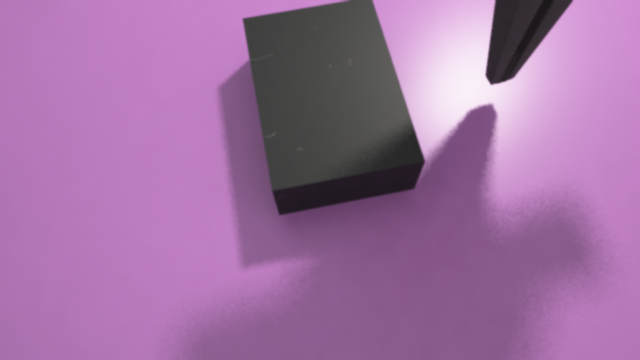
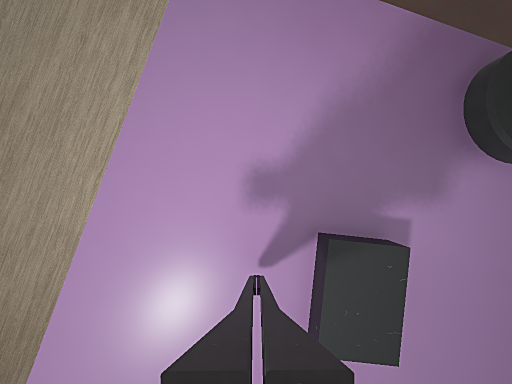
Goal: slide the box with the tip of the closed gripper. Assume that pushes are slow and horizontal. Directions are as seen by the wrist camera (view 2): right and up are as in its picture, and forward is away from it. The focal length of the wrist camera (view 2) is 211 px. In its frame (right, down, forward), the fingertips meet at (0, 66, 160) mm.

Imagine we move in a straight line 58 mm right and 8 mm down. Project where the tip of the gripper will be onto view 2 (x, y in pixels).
(333, 289)

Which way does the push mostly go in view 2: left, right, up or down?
right

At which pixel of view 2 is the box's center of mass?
(355, 293)

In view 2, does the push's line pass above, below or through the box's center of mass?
Through it

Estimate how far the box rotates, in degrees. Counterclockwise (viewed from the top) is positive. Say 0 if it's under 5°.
0
